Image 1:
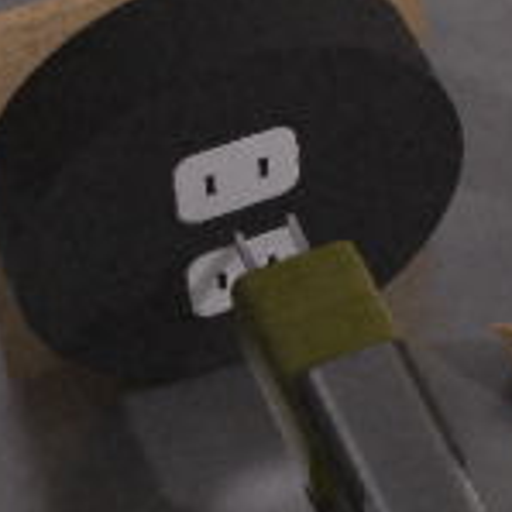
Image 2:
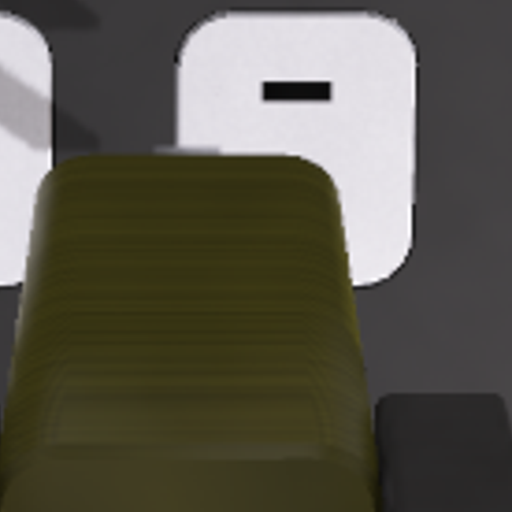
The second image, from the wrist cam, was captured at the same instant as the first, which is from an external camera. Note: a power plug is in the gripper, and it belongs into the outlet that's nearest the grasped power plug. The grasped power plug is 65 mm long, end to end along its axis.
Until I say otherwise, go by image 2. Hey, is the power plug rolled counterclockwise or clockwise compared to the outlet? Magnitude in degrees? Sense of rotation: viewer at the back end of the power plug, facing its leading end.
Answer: 0 degrees

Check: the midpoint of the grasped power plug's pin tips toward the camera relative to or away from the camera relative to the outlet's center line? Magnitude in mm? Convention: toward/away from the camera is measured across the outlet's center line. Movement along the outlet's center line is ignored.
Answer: Away, 1.7 mm

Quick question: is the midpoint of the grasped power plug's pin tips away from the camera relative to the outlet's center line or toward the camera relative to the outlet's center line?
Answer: Away

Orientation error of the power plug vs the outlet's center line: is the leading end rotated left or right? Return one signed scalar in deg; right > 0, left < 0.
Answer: 0
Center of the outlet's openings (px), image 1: [237, 176]
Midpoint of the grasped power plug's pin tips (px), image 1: [264, 231]
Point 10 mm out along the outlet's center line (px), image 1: [253, 208]
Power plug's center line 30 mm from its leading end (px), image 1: [313, 329]
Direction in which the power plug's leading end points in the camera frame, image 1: [-0.41, -0.75, 0.52]
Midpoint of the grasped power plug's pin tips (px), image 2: [187, 214]
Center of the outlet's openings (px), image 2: [295, 152]
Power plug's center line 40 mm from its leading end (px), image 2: [187, 441]
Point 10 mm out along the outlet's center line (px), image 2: [300, 196]
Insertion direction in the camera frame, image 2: [-0.01, -0.24, 0.97]
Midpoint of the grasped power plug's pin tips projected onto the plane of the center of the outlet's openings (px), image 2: [187, 173]
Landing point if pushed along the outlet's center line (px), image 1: [249, 202]
